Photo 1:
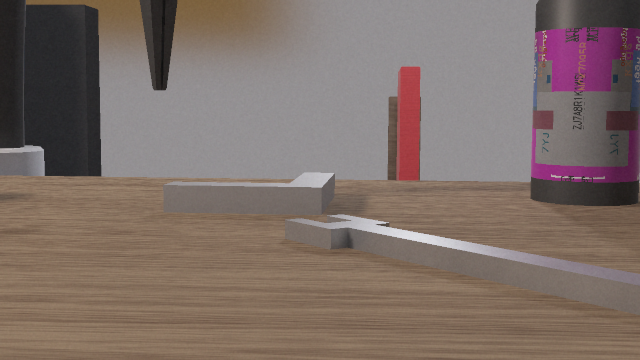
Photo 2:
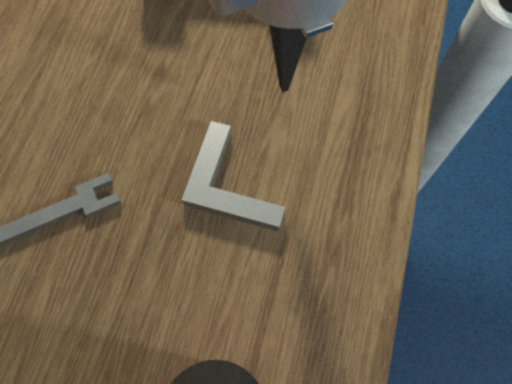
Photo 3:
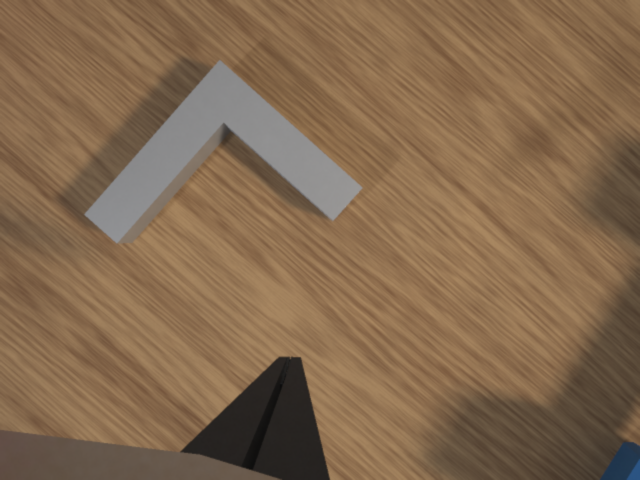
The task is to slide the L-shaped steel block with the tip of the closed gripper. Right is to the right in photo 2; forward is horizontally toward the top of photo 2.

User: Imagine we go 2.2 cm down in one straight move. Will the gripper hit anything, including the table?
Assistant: No
